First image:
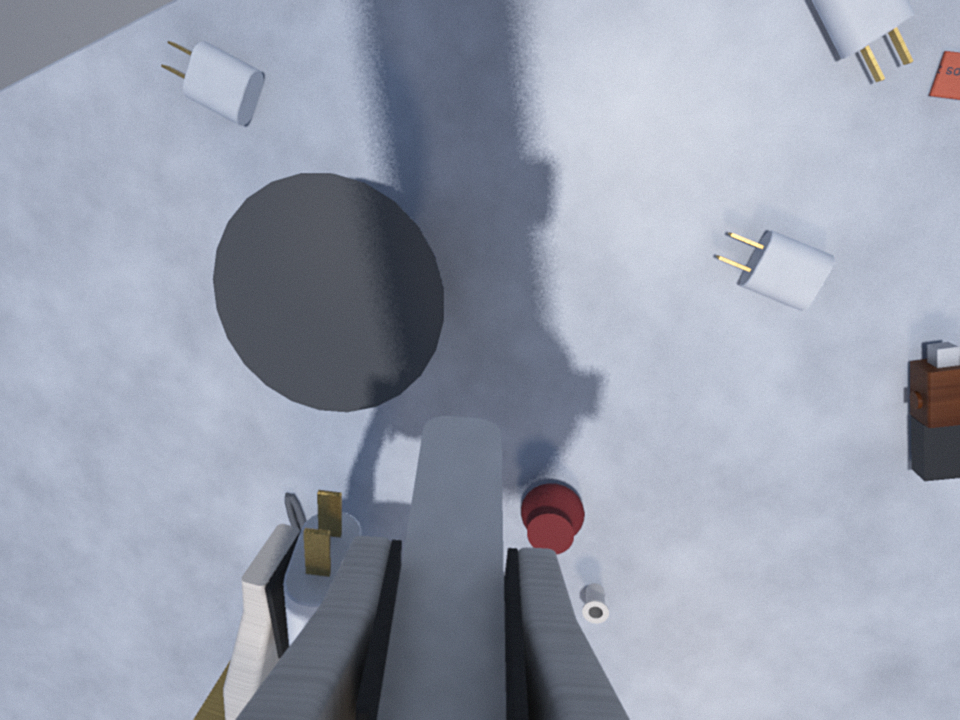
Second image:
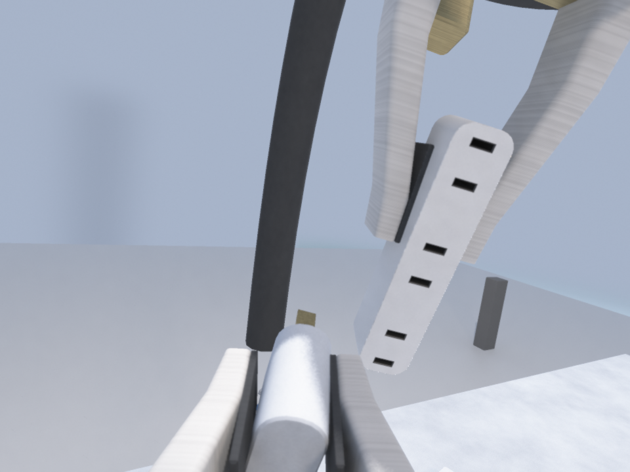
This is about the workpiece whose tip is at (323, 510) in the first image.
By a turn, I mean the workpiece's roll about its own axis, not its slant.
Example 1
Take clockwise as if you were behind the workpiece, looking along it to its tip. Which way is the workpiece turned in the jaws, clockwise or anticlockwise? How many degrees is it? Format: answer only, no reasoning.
Clockwise, 12°
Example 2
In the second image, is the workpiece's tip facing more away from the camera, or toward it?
Away
